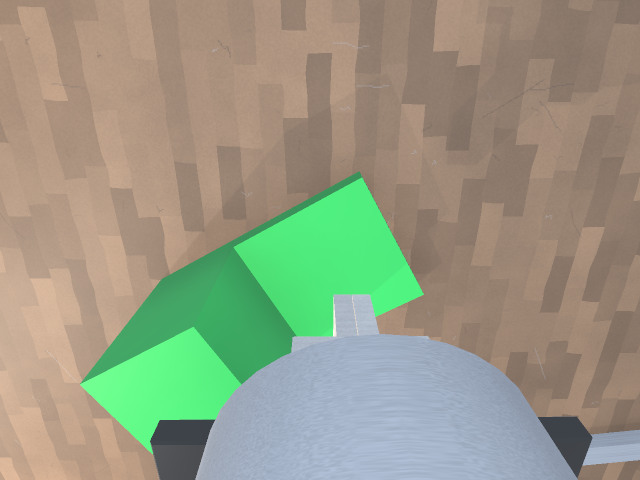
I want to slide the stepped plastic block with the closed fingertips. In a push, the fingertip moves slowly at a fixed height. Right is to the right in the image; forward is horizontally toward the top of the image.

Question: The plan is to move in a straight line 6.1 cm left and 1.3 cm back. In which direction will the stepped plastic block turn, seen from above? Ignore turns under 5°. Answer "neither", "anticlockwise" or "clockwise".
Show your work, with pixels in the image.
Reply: The push goes from (350, 318) to (164, 353).
In the image, it goes mostly left.
The center of mass is at (242, 335). Projected to the push's height, it's at (231, 375).
The push's line passes above the center of mass.
Pushing left, above the center of mass, turns it counterclockwise.
Answer: anticlockwise

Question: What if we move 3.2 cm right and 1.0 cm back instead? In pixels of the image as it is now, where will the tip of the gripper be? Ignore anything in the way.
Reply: (445, 344)

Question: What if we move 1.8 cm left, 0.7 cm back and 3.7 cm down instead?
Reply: (299, 281)
